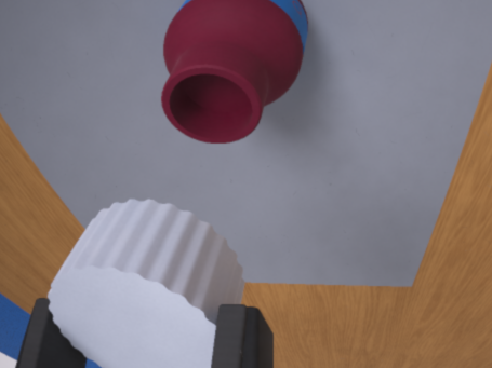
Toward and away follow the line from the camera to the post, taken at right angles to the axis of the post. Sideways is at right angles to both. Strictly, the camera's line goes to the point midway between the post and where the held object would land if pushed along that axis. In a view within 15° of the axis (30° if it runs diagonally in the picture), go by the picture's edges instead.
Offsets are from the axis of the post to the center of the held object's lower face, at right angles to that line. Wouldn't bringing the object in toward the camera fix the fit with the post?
No
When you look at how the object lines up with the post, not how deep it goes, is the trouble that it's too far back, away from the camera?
No
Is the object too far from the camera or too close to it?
Too close to the camera, by 11 mm.
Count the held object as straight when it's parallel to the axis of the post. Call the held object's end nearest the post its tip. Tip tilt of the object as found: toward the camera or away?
As found, the tip is tilted 16° away from the camera.
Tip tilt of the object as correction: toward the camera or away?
As correction, the tip should be tilted 16° toward the camera.
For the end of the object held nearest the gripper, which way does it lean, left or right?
left
